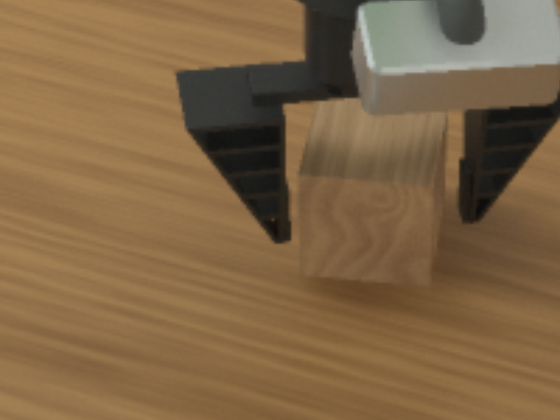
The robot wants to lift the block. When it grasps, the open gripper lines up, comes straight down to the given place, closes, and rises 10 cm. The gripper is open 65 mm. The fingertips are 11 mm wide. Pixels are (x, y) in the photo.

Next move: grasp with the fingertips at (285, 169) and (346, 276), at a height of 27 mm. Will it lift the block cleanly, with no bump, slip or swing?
No
